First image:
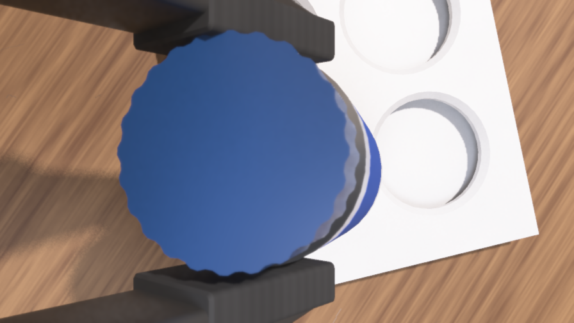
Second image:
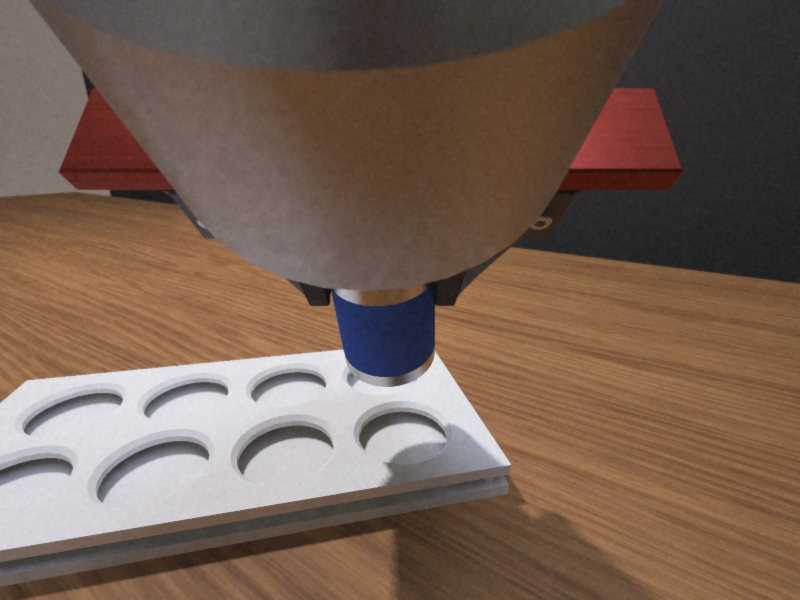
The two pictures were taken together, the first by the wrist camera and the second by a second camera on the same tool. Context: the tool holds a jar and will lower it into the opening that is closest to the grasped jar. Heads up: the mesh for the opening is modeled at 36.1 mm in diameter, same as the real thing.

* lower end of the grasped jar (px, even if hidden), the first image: [313, 171]
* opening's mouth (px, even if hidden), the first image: [291, 184]
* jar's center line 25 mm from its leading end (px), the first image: [289, 165]
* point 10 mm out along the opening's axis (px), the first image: [294, 186]
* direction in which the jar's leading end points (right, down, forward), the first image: [0.24, 0.06, 0.97]
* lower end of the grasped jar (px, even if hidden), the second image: [390, 355]
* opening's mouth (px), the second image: [402, 429]
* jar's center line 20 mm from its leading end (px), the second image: [386, 316]
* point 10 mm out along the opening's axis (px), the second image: [402, 408]
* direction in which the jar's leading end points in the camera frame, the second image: [0.06, 0.77, 0.63]
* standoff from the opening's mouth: 32.7 mm
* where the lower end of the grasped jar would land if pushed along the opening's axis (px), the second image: [390, 425]
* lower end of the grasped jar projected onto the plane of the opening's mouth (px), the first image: [297, 169]
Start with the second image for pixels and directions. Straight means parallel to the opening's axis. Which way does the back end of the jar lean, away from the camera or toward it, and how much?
Toward the camera, 19.2 degrees.
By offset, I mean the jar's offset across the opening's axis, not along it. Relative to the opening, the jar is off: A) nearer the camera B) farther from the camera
B
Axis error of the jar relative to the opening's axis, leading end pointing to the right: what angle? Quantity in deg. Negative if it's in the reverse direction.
3.5
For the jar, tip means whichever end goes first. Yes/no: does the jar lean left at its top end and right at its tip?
yes
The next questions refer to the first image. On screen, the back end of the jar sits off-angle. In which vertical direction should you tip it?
Down
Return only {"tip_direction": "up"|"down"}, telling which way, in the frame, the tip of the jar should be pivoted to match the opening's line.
{"tip_direction": "up"}
